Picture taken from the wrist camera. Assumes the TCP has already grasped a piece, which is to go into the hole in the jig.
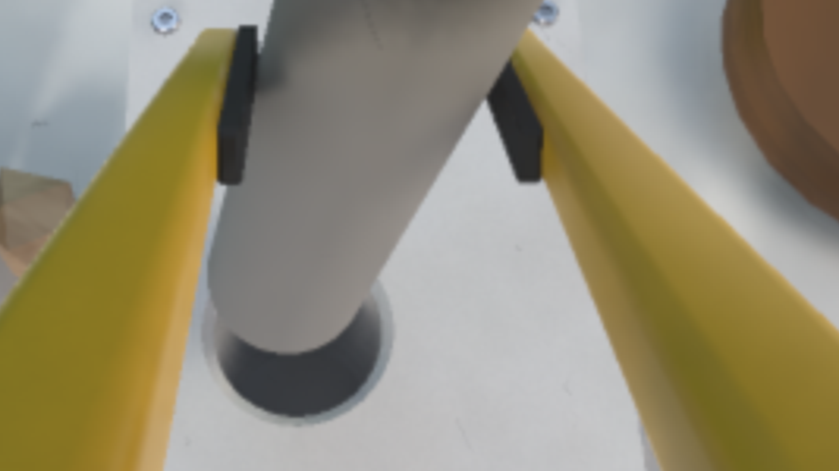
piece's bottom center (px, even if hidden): (284, 277)
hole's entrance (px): (297, 327)
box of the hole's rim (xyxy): [213, 247, 382, 413]
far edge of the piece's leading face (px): (282, 212)
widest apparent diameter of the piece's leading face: 137 px
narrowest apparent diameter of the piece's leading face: 131 px
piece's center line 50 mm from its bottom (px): (347, 125)
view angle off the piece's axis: 20°
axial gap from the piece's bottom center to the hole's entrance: 9.6 mm
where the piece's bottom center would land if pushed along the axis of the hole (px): (286, 299)
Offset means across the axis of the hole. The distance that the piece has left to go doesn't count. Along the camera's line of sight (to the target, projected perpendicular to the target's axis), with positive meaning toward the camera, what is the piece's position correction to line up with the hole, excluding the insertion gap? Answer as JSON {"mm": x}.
{"mm": 4.1}
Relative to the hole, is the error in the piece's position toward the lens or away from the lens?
Away from the lens
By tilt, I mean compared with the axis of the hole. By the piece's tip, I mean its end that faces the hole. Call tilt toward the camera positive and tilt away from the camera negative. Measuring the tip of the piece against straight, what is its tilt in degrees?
-2°
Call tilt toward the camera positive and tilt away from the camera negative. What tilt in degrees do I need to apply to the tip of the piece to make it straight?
+2°
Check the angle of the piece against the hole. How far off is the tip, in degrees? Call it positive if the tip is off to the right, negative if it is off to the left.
-9°
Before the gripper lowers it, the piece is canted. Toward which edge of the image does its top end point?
Right
